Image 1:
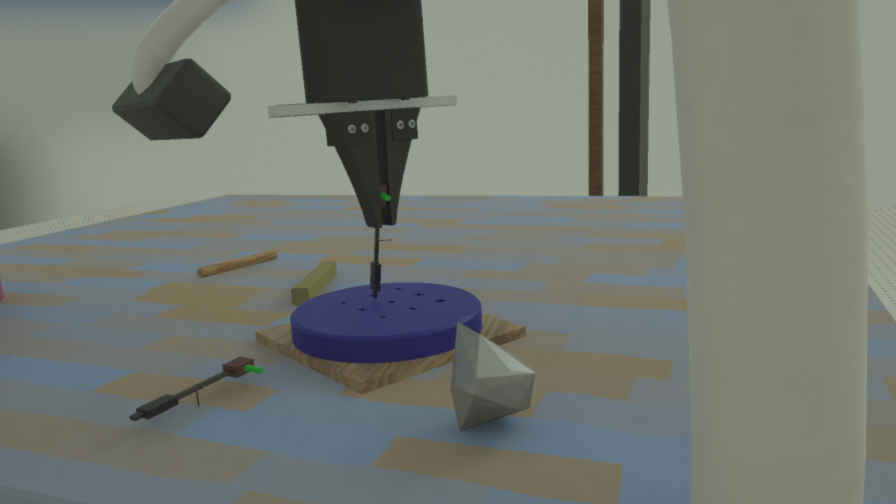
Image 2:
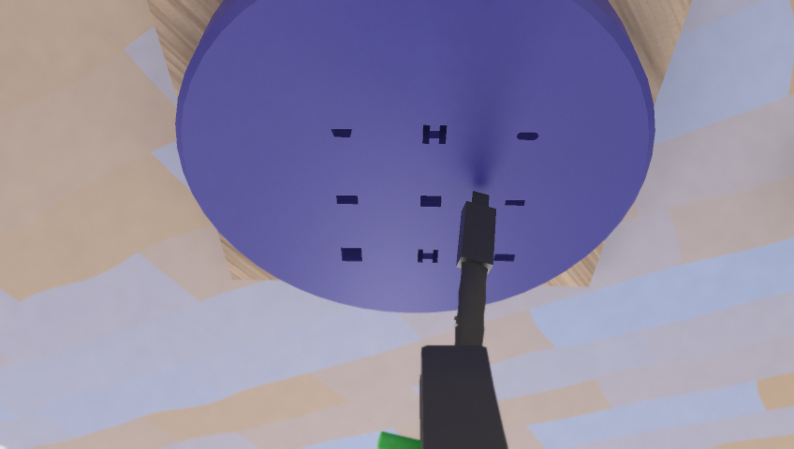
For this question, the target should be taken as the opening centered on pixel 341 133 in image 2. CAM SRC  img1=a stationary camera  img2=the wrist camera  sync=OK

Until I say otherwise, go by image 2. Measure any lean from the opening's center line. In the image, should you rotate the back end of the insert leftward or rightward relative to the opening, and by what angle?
Rightward, 7°
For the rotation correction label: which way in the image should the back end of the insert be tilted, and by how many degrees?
Right, 7°
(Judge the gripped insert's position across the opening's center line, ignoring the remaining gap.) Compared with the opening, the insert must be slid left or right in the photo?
Left
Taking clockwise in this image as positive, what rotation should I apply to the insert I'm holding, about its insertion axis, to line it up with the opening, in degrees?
-13°
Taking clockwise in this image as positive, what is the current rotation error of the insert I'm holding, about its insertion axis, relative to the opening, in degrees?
+13°
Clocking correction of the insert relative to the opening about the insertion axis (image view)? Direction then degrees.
CCW 13 deg
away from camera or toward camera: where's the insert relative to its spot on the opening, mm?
away from camera, 16.4 mm
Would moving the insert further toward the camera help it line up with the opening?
Yes
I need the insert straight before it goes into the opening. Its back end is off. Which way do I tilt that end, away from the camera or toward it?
Toward the camera.
